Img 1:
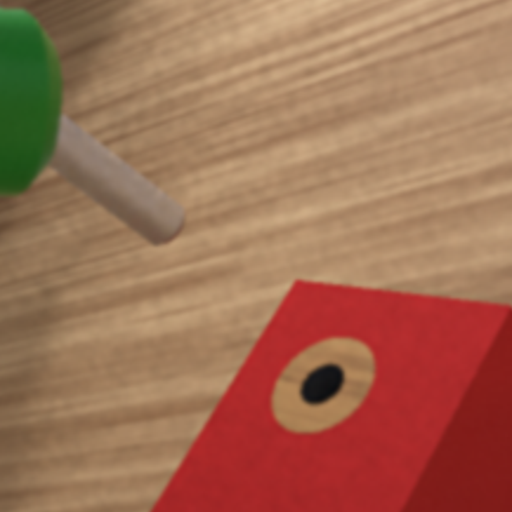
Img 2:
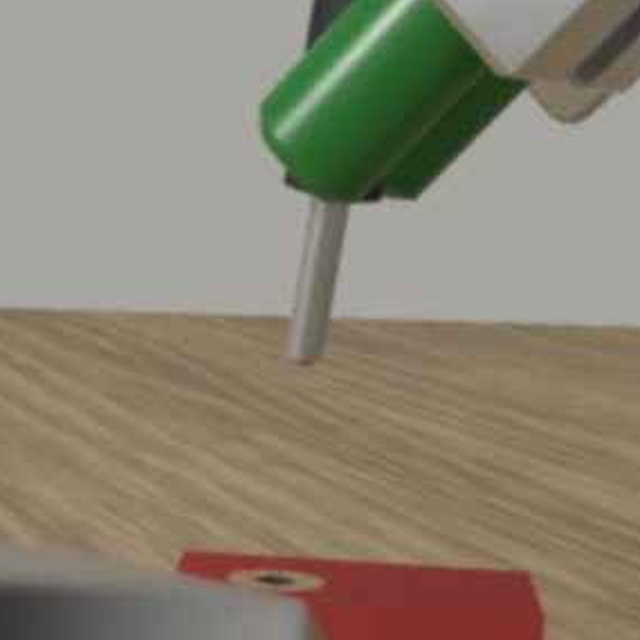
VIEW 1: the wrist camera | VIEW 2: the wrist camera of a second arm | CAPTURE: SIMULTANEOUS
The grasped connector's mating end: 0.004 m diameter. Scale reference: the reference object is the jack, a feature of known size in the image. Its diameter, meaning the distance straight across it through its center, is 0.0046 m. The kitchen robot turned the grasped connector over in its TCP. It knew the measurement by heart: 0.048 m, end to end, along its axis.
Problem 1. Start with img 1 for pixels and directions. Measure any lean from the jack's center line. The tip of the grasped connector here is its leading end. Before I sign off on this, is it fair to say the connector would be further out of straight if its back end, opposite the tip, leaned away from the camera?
Yes

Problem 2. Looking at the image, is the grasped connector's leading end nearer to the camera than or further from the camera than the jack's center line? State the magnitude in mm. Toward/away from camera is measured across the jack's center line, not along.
Nearer, 2 mm

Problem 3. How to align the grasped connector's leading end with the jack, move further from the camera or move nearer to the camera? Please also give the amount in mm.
Further, 2 mm

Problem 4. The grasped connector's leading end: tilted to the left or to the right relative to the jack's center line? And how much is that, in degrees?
Right, 10 deg

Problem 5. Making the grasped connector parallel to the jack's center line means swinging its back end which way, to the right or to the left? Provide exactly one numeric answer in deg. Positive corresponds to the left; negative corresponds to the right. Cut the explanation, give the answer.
-10
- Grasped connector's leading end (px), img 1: [172, 230]
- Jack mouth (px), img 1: [322, 384]
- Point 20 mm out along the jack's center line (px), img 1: [193, 239]
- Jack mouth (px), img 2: [276, 580]
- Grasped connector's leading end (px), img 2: [303, 361]
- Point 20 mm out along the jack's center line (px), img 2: [286, 393]
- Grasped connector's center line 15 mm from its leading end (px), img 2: [327, 219]
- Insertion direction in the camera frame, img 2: [-0.06, 0.95, 0.29]
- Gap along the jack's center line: 23 mm
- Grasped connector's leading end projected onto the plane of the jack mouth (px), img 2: [291, 578]
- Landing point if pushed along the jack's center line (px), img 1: [326, 401]

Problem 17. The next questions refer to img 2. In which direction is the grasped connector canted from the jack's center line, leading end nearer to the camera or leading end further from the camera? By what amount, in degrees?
Further, 9 deg

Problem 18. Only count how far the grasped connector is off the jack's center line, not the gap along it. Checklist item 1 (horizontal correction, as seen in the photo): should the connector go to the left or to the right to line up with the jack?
Left
